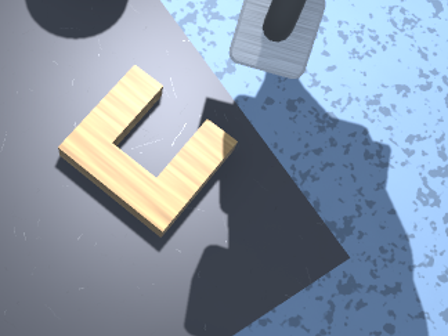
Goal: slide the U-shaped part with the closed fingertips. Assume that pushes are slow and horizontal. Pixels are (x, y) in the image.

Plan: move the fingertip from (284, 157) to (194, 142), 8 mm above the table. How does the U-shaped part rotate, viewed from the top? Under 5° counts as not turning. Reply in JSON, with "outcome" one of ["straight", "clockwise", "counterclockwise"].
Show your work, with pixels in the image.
In the image, it goes mostly left.
The center of mass is at (142, 154).
The push's line passes above the center of mass.
Pushing left, above the center of mass, turns it counterclockwise.
Answer: {"outcome": "counterclockwise"}
